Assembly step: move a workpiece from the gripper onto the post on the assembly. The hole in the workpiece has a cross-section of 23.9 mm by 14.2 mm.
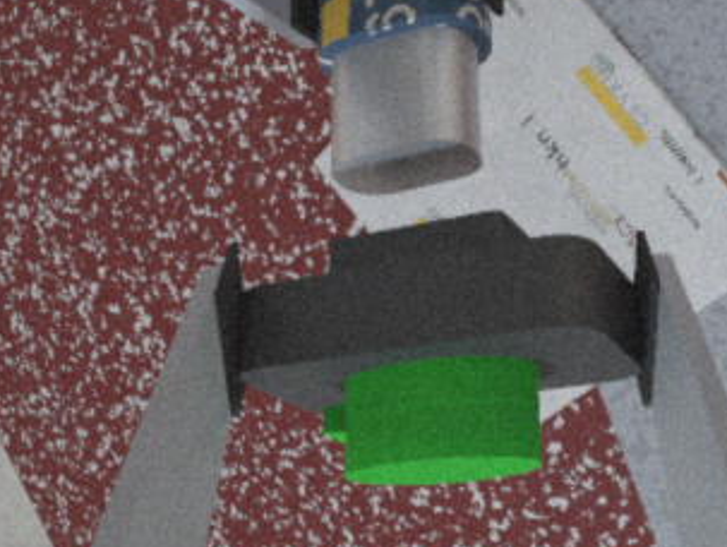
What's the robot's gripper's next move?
Swing the workpiece's tail end 3° towards the camera, pivoting on its leading end. Shift the workpiece 4.6 mm left and 9.1 mm towards the camera. Then slide it straight on.

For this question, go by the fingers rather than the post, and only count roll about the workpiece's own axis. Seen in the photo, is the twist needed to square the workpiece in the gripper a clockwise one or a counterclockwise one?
It's a clockwise twist.

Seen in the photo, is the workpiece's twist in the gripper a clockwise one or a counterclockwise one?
It's a counterclockwise twist.

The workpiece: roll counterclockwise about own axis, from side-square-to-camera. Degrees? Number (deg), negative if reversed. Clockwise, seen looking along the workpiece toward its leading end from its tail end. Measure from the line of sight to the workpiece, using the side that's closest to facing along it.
23

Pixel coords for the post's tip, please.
(406, 168)

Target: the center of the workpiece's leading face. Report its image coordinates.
(437, 244)

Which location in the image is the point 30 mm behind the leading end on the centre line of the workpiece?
(441, 430)

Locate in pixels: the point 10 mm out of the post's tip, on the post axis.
(407, 227)

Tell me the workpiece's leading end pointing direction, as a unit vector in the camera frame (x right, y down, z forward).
[0.00, -0.95, 0.32]

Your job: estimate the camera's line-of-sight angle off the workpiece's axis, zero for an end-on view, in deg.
69°

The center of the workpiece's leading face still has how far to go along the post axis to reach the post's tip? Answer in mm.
8.9 mm

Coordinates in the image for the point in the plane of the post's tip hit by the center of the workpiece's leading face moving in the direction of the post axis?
(435, 193)
